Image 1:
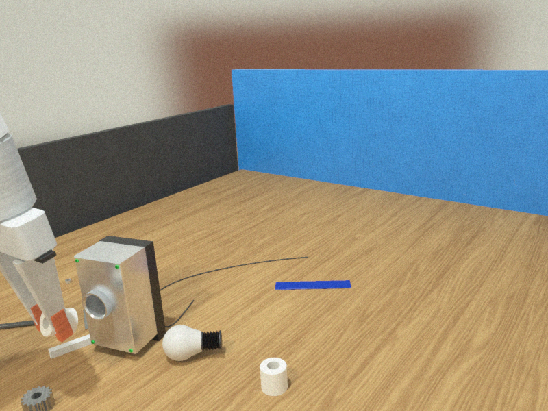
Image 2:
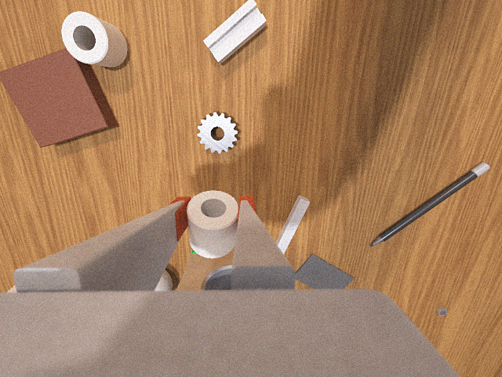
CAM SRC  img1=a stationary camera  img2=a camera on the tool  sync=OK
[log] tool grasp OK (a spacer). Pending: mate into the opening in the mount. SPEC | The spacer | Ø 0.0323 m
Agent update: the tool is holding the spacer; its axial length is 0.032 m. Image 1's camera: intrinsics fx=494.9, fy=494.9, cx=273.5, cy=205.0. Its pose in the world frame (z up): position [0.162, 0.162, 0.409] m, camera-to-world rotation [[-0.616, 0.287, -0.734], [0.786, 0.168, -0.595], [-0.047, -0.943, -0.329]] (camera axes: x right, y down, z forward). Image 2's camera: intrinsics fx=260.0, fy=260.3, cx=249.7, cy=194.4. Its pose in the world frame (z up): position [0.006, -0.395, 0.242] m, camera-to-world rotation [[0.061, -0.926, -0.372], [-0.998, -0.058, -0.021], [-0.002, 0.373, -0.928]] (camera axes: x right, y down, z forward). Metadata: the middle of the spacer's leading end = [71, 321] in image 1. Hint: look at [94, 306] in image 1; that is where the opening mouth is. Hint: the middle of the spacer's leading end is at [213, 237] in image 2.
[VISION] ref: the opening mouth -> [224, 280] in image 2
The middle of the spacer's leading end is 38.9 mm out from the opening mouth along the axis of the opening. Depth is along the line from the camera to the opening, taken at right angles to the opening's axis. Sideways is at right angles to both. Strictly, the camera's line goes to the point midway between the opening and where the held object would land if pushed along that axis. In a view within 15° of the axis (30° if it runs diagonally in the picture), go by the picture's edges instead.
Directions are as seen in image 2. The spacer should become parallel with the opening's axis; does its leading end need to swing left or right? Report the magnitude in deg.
10.5 degrees right
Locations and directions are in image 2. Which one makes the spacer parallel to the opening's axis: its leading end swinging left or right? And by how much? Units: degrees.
10.5 degrees right
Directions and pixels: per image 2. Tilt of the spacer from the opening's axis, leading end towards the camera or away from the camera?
Away
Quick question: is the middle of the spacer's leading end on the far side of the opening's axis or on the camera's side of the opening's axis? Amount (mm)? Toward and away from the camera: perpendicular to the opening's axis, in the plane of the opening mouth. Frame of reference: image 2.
2.3 mm to the camera's side
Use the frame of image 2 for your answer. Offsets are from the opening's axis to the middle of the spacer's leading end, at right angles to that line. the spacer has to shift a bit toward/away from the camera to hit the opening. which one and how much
away, 2.3 mm
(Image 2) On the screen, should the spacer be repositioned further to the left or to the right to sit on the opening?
It should be repositioned further to the left.
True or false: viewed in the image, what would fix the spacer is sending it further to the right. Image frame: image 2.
False
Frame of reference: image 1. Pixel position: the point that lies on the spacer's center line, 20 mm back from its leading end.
[55, 322]
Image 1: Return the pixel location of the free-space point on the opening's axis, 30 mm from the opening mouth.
[77, 318]
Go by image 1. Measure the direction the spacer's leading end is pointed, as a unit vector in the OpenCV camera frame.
[0.63, 0.12, 0.77]
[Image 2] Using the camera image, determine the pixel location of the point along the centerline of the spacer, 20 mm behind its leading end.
[213, 219]
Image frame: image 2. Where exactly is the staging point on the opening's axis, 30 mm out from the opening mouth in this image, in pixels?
[213, 247]
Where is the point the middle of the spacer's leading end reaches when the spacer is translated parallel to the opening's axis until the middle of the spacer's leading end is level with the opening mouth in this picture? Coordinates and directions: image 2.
[227, 281]
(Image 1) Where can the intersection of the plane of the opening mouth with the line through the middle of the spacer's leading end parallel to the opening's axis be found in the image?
[92, 305]
